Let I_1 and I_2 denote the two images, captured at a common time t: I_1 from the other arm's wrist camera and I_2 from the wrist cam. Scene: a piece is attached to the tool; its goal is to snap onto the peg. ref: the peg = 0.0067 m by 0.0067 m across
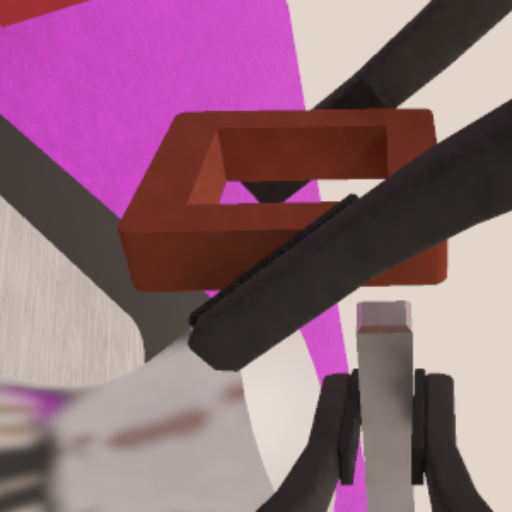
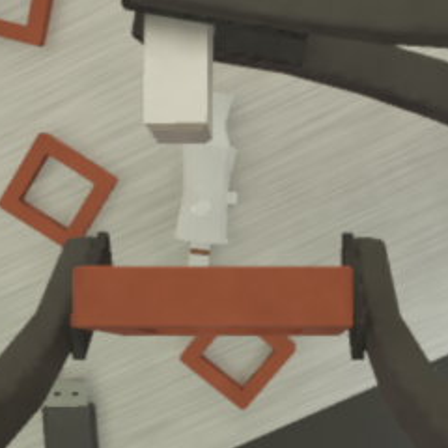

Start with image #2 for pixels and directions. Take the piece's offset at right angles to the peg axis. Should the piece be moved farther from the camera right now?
No
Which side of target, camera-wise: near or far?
Far.
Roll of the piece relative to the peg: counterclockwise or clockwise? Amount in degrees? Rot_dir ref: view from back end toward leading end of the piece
0 degrees
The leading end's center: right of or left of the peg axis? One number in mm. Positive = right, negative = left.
5
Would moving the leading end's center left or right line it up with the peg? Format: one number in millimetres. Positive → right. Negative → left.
-5
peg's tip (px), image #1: [383, 312]
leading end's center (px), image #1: [302, 217]
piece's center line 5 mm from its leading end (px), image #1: [297, 172]
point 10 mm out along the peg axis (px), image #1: [381, 238]
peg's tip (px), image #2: [179, 137]
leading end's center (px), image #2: [223, 279]
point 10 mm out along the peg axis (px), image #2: [178, 227]
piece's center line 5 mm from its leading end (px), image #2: [222, 322]
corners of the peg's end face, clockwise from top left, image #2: [150, 130], [200, 130], [205, 143], [158, 143]
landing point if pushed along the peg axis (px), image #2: [223, 155]
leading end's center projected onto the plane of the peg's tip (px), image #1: [314, 334]
